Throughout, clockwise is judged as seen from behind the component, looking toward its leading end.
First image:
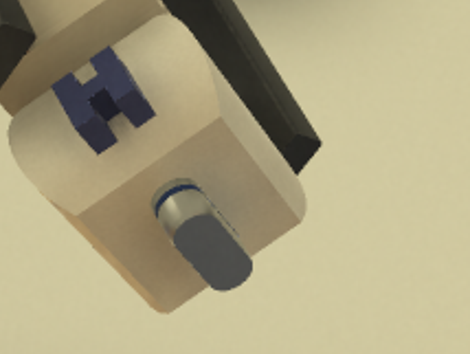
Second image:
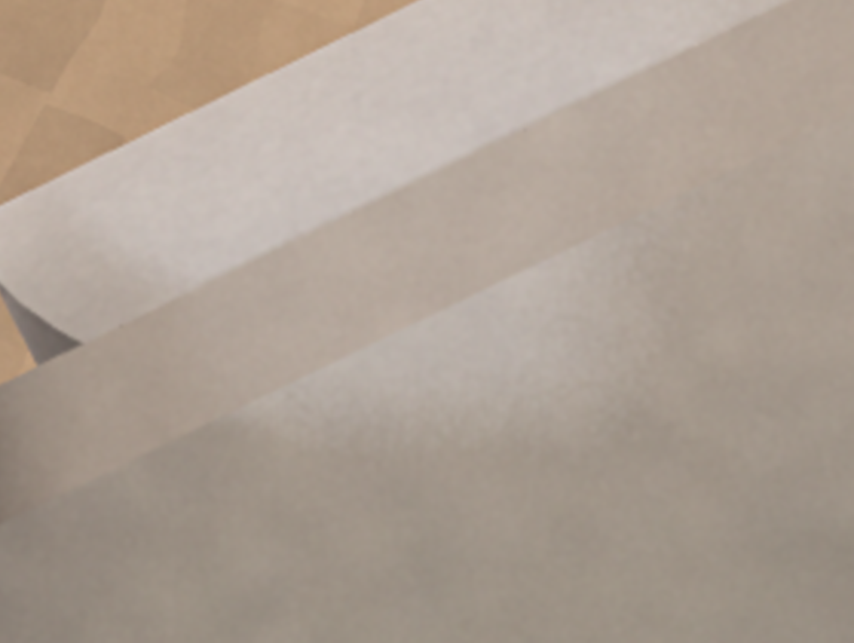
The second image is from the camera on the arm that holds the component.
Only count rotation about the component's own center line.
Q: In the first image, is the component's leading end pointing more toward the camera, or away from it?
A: Toward

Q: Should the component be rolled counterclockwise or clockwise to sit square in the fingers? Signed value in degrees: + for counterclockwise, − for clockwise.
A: -25

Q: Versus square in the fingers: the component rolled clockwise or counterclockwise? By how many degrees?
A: 25° counterclockwise
